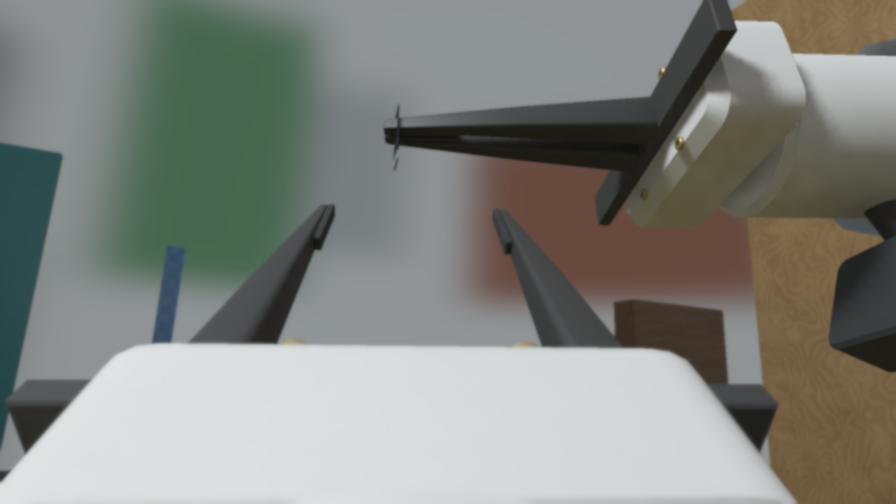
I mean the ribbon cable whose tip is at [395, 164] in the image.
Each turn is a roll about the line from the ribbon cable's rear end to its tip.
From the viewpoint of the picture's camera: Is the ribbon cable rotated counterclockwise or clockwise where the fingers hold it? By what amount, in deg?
12° clockwise
